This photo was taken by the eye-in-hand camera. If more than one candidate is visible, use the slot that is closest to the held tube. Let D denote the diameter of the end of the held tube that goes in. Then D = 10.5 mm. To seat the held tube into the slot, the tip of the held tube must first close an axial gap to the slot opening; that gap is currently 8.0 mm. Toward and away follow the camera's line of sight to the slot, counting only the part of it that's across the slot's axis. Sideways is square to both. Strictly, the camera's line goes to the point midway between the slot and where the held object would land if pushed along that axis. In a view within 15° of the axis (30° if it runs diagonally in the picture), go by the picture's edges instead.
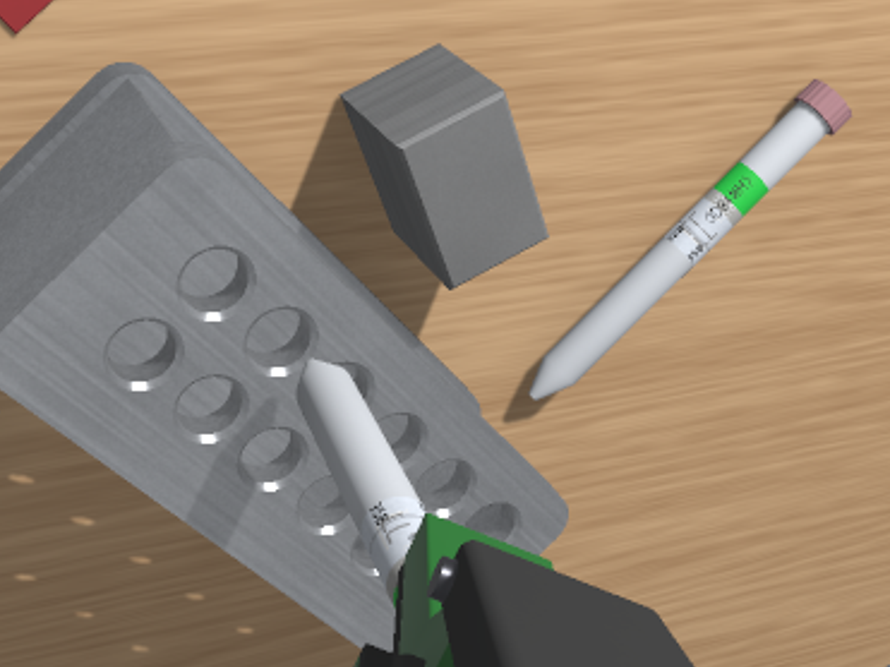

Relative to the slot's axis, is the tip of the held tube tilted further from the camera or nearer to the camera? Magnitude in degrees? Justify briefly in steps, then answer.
If it were straight, the held tube would be seen about 35° from end-on
It's seen about 32° from end-on
Its back end leans 35 - 32 = 3° nearer to the camera, so its tip points further from the camera
Final answer: Further, 3°
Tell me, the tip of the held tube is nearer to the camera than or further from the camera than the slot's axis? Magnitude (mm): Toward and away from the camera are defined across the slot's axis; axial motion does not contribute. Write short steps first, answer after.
Tip at (311, 365), slot at (281, 342)
Gap along the axis ≈ 8.0 mm
Pushed straight in, it lands at (297, 345)
Its miss has a component of 11.7 px further from the camera
Scale that way ≈ 4.49 px/mm
Offset = 11.7 / 4.49 = 2.6 mm
Final answer: Further, 2.6 mm
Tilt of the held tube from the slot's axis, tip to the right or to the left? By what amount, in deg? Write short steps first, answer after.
Tip at (311, 365)
50 mm back along its center line: (391, 520)
If it were straight, that would be at (418, 518)
The difference has a component of 23.4 px to the left
At about 6.55 px/mm, that's 23.4 / 6.55 = 3.6 mm
Its back end leans asin(3.6 / 50) = 4° that way, so its tip points to the right
Final answer: Right, 4°
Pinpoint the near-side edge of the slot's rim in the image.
(265, 318)
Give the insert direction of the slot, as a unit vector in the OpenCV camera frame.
[-0.38, -0.49, 0.78]
